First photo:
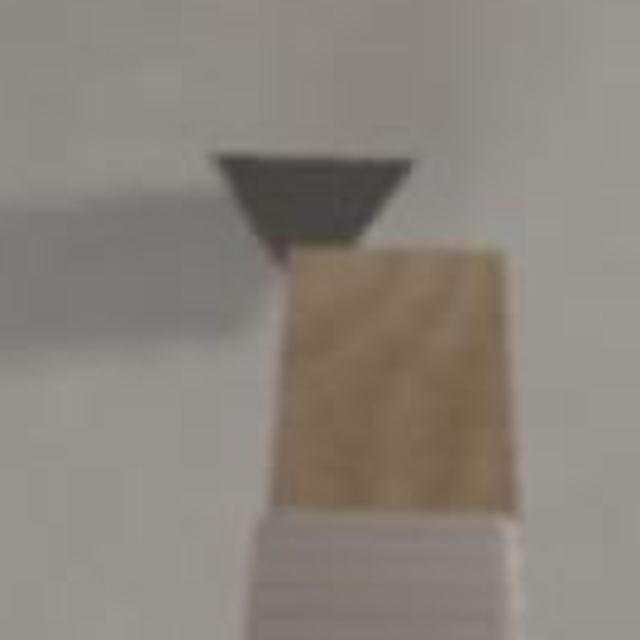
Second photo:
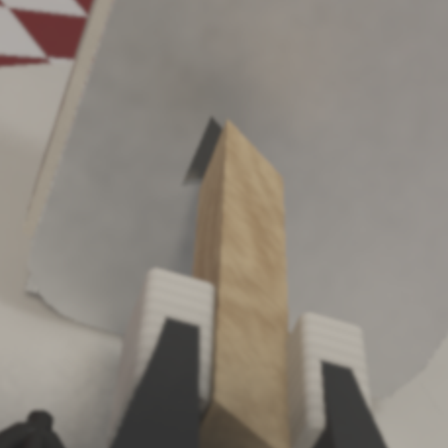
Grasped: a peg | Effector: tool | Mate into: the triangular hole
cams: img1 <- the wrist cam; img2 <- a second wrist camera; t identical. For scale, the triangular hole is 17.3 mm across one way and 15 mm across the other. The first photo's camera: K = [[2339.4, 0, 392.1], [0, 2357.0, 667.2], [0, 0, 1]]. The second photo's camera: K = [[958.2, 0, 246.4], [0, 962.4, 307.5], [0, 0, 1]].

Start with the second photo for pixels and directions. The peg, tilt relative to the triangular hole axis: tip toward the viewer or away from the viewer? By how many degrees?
Toward, 2°
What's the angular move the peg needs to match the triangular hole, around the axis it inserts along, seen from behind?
3 degrees clockwise
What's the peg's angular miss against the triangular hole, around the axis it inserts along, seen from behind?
3 degrees counterclockwise
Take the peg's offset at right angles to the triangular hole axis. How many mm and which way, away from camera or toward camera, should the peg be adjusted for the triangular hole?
5.6 mm away from the camera.
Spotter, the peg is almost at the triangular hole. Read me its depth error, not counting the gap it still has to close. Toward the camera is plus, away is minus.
+5.6 mm
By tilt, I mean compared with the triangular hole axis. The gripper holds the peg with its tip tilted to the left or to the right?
The tip is tilted to the right.
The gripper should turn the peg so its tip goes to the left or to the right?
So the tip goes to the left.
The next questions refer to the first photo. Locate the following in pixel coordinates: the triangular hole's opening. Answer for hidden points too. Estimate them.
(309, 211)
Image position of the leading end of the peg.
(395, 302)
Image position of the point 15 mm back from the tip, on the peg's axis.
(394, 410)
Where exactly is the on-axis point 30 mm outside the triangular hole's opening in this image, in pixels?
(317, 430)
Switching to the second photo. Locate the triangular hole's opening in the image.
(218, 159)
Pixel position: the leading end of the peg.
(236, 162)
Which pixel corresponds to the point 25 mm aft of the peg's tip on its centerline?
(234, 240)
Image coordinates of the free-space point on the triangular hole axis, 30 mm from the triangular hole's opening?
(220, 241)
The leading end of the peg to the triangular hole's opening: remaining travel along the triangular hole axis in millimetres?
11.6 mm
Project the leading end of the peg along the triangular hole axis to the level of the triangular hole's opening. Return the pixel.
(234, 134)
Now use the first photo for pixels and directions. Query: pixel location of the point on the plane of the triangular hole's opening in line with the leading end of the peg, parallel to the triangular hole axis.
(388, 223)
